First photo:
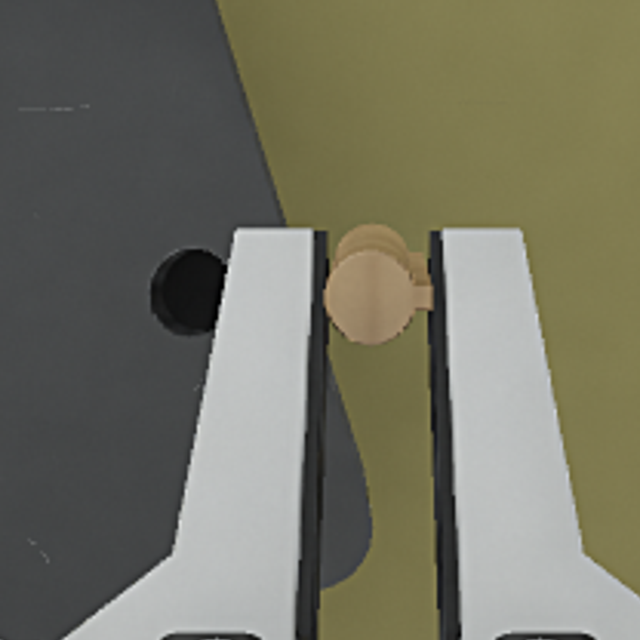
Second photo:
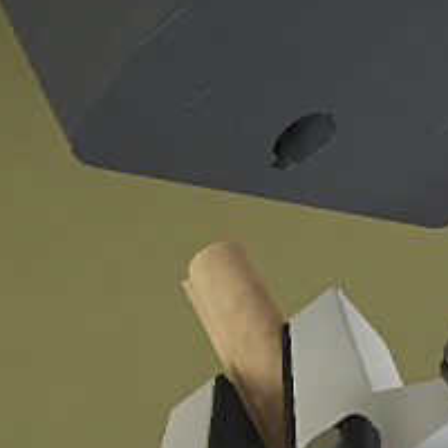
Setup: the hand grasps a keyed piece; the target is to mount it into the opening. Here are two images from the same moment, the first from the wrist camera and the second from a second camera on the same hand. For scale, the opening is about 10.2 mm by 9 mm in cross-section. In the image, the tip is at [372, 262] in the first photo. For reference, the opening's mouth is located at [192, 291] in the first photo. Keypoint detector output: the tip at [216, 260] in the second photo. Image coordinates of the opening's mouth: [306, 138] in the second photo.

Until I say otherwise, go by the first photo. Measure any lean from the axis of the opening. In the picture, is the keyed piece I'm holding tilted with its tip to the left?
No
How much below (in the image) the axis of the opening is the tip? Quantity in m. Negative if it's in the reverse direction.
-0.0031
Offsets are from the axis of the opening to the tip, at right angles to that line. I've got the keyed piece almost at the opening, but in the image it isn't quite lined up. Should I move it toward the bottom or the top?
bottom
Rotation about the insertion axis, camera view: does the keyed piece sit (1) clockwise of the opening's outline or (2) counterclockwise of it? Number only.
1
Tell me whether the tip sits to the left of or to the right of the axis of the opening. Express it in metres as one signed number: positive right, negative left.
0.0190
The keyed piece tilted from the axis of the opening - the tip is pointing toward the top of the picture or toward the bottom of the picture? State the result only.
up
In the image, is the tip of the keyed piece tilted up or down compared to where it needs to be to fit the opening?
up
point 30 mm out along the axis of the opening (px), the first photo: [160, 300]
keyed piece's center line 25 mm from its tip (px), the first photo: [371, 292]
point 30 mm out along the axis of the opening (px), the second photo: [425, 326]
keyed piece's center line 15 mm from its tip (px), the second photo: [263, 348]
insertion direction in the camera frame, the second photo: [-0.47, -0.75, 0.47]
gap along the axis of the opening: 0.0046 m
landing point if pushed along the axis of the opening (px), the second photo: [201, 233]
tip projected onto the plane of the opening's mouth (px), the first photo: [371, 261]
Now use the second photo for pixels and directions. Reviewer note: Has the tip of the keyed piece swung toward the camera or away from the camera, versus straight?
The tip has swung 6° away from the camera.
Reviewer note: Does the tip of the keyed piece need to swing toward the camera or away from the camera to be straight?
The tip needs to swing 6° toward the camera.
